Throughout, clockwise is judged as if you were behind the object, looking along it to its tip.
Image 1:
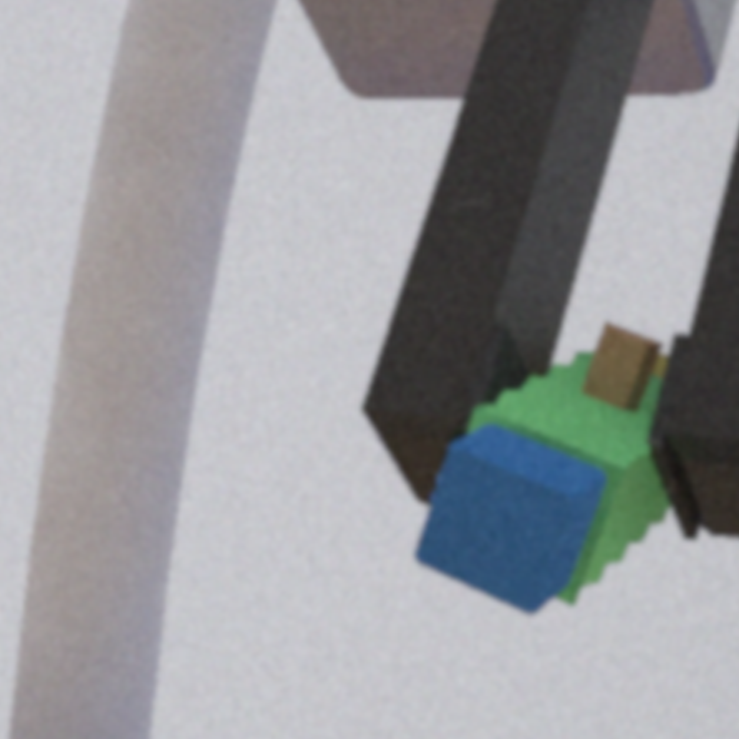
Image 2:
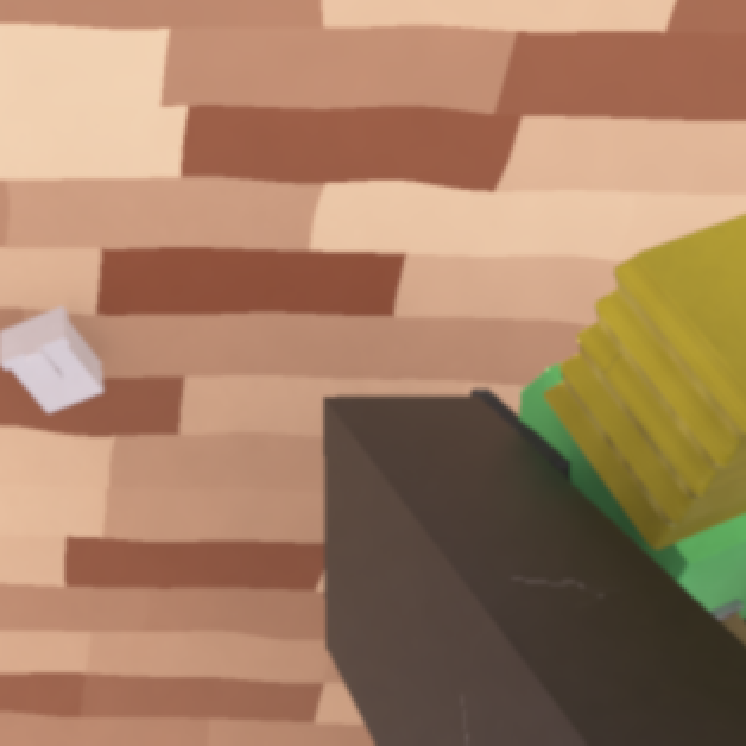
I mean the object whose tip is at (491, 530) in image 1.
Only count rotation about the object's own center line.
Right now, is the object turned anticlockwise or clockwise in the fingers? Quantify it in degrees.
anticlockwise, 19°
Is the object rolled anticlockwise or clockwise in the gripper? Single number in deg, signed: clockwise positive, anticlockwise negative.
-19
